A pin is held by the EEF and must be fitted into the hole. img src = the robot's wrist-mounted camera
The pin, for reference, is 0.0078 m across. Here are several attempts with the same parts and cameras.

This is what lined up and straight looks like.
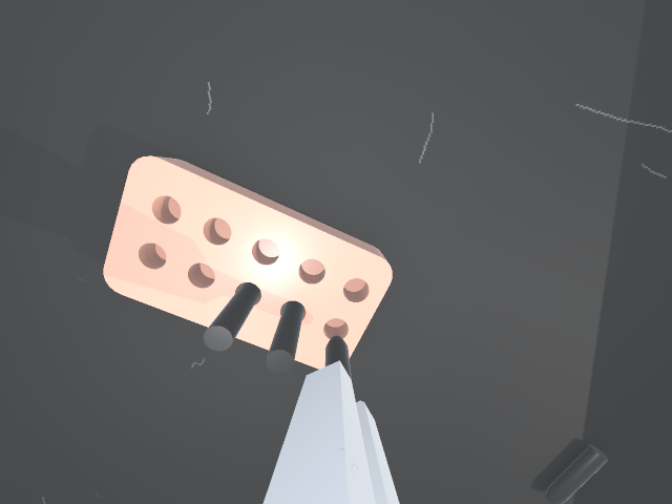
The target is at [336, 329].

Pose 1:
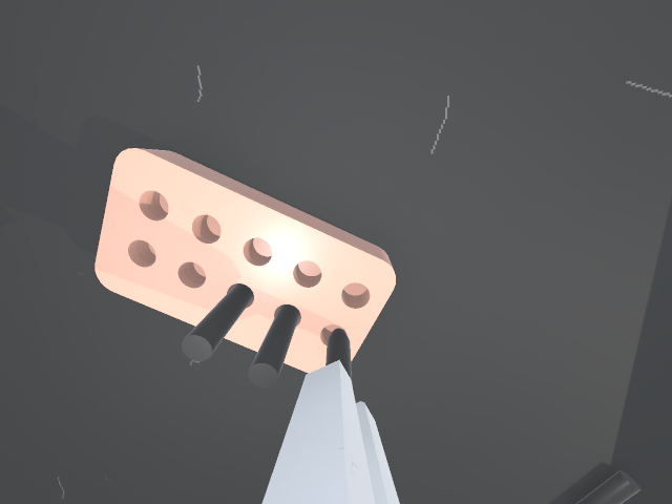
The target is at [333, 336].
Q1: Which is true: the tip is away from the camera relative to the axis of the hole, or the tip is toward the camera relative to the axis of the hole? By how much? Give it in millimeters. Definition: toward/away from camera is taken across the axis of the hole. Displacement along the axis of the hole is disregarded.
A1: Toward, 1.4 mm
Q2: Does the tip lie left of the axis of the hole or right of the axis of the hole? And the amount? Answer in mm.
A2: Right, 1.8 mm
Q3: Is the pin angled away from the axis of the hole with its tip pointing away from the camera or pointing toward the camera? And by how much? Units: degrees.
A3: Toward, 4°

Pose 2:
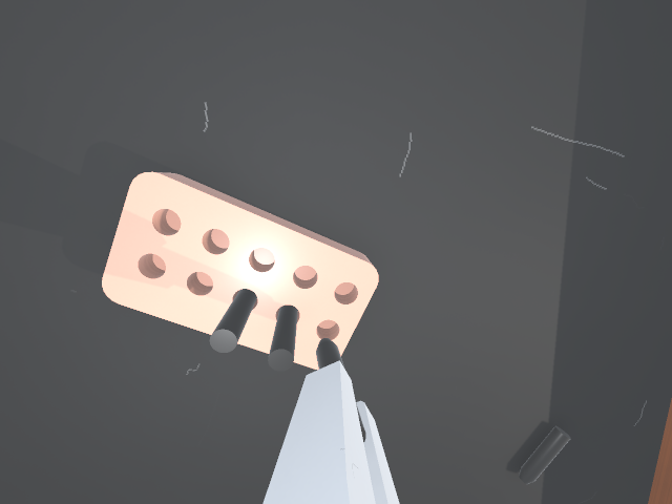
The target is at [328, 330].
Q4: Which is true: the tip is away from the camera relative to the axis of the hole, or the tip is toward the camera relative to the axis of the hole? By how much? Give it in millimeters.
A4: Toward, 4.0 mm
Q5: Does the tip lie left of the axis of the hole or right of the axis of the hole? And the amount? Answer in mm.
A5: Left, 1.6 mm
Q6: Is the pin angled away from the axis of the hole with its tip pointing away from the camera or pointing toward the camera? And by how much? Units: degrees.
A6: Away, 1°

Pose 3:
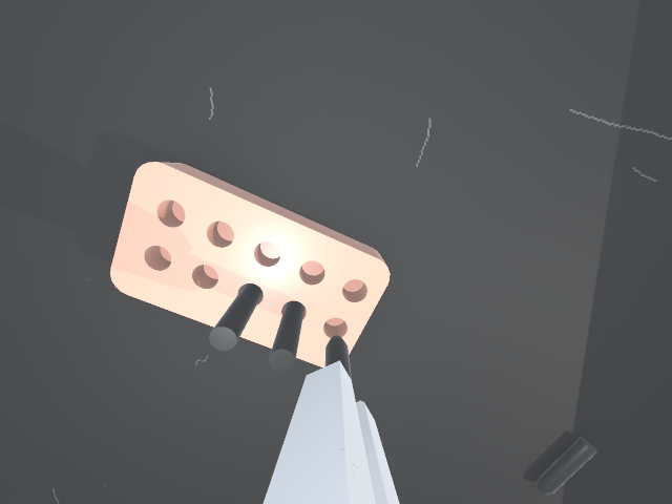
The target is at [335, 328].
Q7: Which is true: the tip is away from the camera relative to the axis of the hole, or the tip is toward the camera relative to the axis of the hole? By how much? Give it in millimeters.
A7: Toward, 1.9 mm
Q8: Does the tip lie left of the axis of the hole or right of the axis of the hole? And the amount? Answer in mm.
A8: Right, 0.2 mm
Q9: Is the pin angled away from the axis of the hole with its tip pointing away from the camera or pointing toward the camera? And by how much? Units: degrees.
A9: Away, 1°

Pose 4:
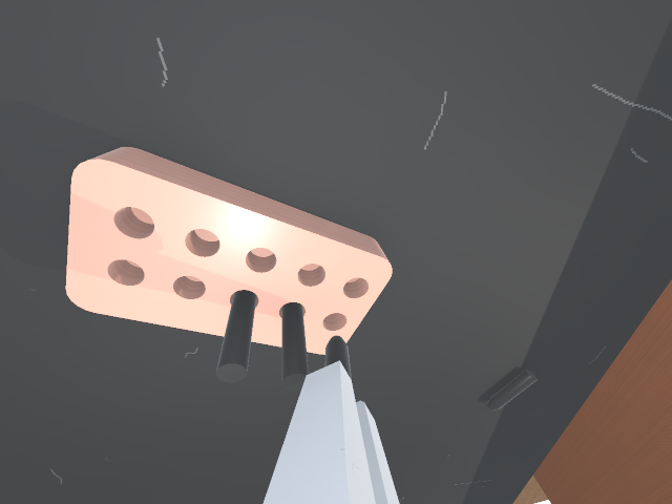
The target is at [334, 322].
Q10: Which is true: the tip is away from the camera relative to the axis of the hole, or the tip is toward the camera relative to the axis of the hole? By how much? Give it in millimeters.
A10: Toward, 1.8 mm
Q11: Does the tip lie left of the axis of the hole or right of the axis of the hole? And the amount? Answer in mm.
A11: Left, 1.0 mm
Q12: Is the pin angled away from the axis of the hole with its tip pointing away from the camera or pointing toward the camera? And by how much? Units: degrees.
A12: Away, 17°

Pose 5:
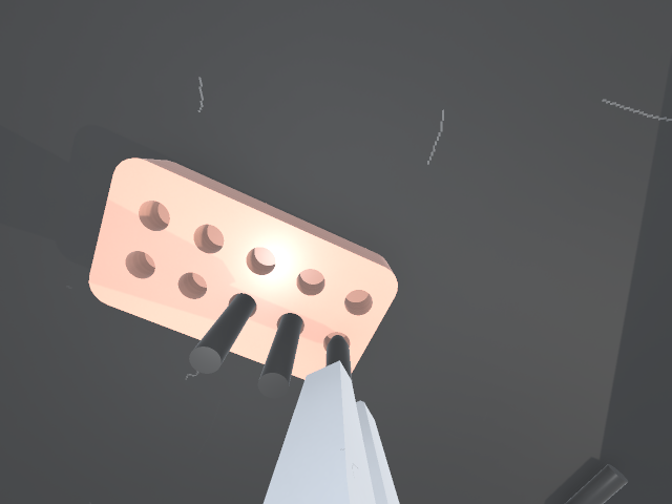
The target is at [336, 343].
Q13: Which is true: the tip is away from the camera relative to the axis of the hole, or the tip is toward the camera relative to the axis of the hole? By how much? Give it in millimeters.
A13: Toward, 1.3 mm
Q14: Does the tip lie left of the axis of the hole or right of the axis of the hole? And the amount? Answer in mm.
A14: Right, 0.4 mm
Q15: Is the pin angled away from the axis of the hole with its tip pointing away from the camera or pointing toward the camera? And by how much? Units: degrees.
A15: 0°

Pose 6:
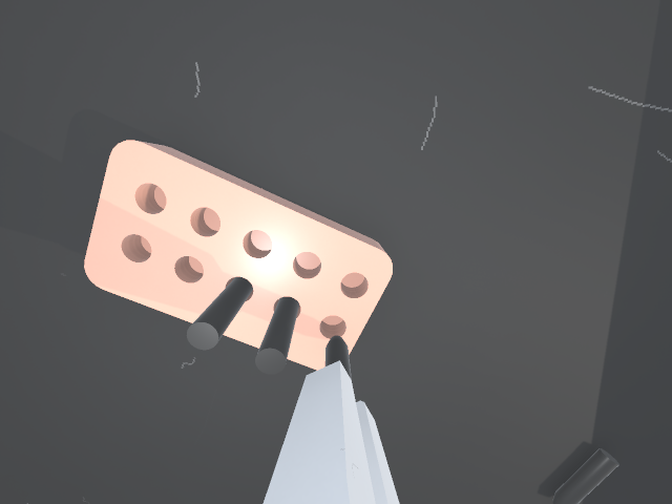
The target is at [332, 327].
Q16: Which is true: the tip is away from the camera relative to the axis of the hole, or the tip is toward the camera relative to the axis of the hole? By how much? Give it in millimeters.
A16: Away, 4.2 mm
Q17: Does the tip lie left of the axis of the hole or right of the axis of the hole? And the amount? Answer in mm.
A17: Right, 1.1 mm
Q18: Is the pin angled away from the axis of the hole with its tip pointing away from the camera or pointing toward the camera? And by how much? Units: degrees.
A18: 0°

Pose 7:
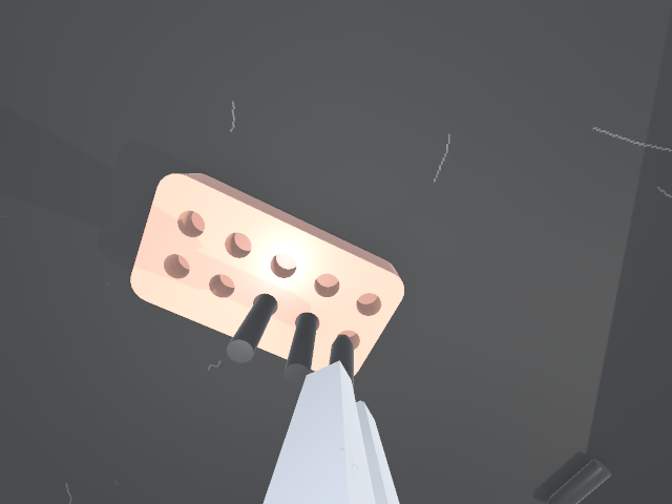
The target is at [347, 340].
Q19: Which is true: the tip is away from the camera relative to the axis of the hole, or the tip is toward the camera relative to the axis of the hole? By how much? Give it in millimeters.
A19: Toward, 7.4 mm
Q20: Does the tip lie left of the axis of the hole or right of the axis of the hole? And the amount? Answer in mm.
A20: Left, 1.8 mm
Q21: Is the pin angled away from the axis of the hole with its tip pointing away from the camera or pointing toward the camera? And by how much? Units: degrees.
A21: 0°
